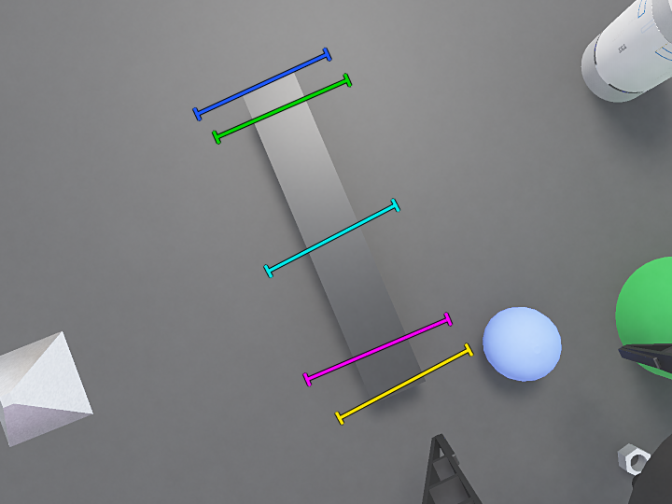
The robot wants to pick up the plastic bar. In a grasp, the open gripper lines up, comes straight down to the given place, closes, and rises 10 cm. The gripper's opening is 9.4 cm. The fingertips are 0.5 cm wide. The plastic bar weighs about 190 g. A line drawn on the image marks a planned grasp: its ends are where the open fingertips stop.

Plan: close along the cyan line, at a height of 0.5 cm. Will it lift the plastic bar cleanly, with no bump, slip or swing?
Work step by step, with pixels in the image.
Open fingertips: [268, 271] and [395, 205]
Way in: clear.
The fingers overlap it by 2.5 cm from their tips.
Width at the pads: 3.4 cm
Once gripped, the pads press on it about 5° from head-on.
Weight: about 190 g
Center of mass: [332, 237], 0.1 cm horizontally from the middle of where it's gripped
The pads can hold that.
Answer: Yes
